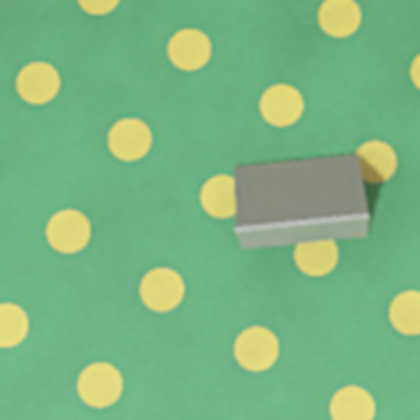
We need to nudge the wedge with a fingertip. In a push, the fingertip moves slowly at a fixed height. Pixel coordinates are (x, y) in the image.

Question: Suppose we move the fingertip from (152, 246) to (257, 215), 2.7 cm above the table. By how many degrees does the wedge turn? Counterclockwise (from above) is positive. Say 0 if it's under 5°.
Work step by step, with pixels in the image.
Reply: In the image, it goes mostly right.
The center of mass is at (300, 207). Projected to the push's height, it's at (300, 202).
The push's line passes through the center of mass.
Pushing right, through the center of mass, slides it with almost no turn.
Answer: 0
